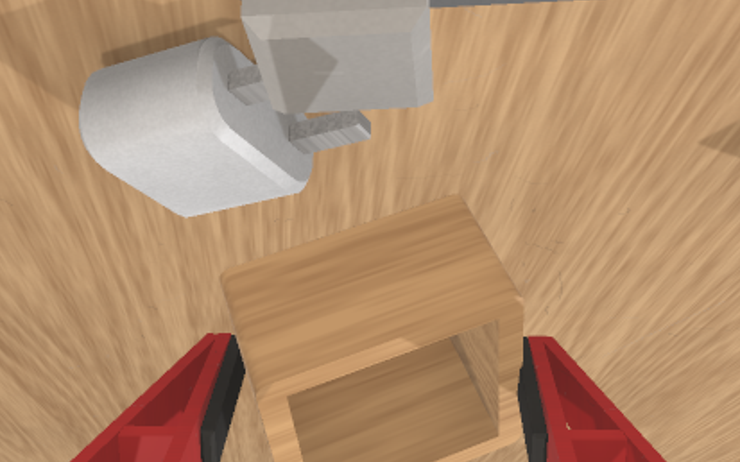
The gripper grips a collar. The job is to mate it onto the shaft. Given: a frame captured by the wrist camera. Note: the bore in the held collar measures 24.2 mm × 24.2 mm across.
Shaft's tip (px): (343, 75)
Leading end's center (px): (355, 308)
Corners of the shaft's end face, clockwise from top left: (260, 40), (410, 32), (418, 107), (284, 114)
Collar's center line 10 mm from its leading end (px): (382, 370)
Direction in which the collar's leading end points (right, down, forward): [-0.36, -0.60, 0.71]
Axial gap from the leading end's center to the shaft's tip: 22 mm
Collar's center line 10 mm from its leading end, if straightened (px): (355, 387)
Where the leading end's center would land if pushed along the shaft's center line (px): (355, 151)
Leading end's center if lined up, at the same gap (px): (342, 249)
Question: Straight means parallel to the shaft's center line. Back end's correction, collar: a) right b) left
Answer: b
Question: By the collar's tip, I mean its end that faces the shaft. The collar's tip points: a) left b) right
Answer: a
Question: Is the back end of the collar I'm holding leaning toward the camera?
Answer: Yes.
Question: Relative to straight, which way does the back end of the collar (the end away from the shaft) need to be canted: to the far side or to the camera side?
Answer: Far side
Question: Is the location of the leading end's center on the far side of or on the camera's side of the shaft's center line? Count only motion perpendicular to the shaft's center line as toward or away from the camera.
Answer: Far side
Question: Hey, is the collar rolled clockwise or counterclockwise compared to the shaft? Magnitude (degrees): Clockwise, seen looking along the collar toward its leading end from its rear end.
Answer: 3.4° clockwise
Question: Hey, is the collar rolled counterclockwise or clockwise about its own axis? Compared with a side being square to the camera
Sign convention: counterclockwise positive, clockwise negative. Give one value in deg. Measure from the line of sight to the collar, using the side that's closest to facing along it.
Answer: -8.8
